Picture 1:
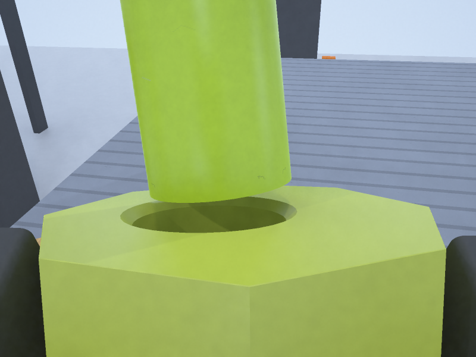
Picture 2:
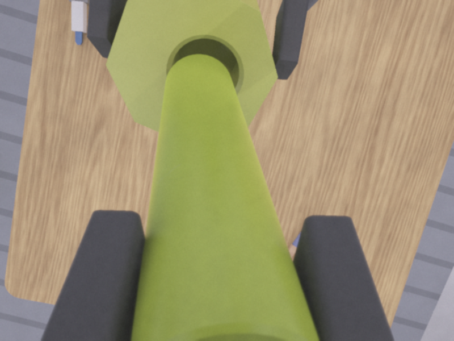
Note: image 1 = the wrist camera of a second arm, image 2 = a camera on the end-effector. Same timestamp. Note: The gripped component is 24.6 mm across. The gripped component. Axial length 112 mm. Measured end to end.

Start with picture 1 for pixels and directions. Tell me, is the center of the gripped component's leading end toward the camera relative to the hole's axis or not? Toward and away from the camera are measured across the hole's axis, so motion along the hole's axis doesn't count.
no

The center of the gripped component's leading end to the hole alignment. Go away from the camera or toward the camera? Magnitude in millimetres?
toward, 3.9 mm

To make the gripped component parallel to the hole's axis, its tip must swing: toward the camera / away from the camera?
toward

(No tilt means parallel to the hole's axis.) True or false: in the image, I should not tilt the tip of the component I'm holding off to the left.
False
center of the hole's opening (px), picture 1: [209, 210]
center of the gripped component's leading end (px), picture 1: [220, 184]
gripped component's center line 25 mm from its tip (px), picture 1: [202, 35]
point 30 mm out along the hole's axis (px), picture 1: [205, 22]
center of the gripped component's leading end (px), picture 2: [199, 88]
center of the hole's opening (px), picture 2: [205, 74]
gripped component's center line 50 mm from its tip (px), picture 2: [205, 152]
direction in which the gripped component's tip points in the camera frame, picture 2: [-0.09, -0.51, 0.86]
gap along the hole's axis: 3.8 mm
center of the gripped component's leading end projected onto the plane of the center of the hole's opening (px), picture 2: [199, 84]
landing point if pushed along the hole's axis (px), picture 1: [221, 205]
